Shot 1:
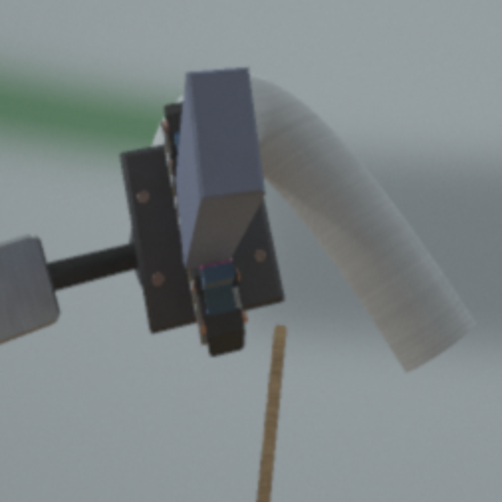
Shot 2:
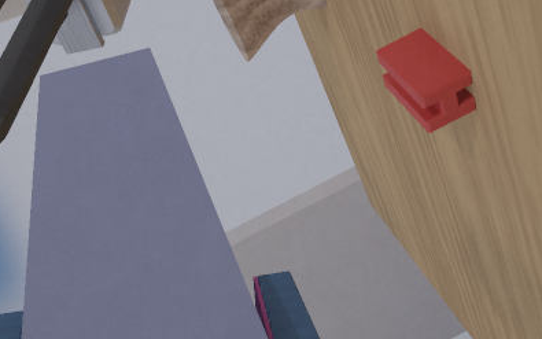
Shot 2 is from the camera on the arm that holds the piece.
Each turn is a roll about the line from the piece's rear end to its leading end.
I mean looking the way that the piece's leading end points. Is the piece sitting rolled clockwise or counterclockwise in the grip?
counterclockwise
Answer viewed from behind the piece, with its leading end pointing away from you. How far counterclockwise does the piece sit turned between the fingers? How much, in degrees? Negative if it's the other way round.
5.1
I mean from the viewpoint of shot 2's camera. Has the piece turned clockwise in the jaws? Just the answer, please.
no
